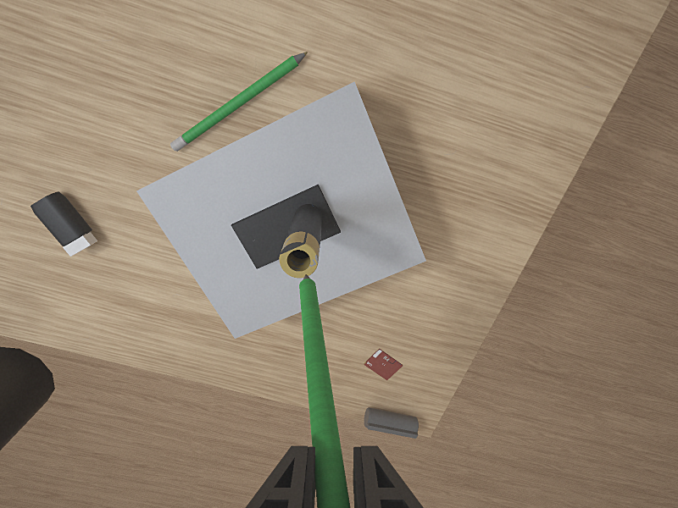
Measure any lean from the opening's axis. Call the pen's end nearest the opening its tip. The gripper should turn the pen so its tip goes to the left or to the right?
So the tip goes to the right.
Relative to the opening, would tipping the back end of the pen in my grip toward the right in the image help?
No
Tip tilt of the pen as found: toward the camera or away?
As found, the tip is tilted 4° toward the camera.
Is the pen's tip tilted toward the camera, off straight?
Yes.
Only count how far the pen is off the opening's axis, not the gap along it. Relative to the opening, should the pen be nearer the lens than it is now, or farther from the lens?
Nearer
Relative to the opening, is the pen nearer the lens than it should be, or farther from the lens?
Farther
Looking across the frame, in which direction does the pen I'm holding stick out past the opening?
To the right.
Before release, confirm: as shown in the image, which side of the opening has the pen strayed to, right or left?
Right
